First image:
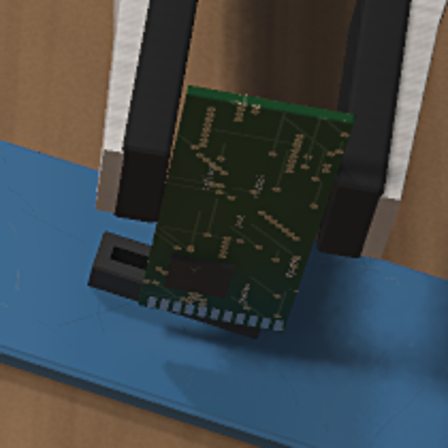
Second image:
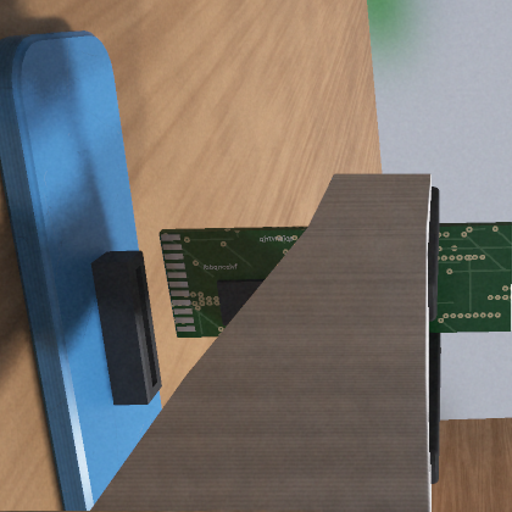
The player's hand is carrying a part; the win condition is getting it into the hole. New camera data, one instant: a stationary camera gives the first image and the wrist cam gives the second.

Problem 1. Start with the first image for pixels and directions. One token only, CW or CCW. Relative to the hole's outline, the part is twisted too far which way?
CCW
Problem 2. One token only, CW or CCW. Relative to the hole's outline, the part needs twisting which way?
CW
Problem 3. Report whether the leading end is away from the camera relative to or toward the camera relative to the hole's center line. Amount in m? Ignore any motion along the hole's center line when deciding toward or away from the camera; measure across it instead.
Toward, 0.0067 m
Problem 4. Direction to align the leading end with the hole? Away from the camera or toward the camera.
Away
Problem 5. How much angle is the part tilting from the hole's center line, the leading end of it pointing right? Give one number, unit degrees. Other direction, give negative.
1
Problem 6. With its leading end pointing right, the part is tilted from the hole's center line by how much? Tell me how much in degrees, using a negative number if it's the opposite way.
1
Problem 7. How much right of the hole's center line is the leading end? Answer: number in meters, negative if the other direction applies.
0.0060
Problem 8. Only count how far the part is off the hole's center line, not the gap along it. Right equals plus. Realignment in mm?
-6.0 mm
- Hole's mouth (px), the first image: (183, 275)
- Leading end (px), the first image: (211, 314)
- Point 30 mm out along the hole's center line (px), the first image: (209, 187)
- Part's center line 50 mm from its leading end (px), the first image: (253, 164)
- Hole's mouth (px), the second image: (146, 327)
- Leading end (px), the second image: (169, 284)
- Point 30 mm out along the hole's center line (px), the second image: (303, 321)
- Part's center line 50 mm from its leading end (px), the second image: (423, 279)
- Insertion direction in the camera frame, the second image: [-1.00, 0.04, 0.02]
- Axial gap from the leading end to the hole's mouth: 0.0028 m
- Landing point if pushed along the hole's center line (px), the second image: (154, 285)
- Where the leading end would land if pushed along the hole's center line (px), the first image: (208, 322)
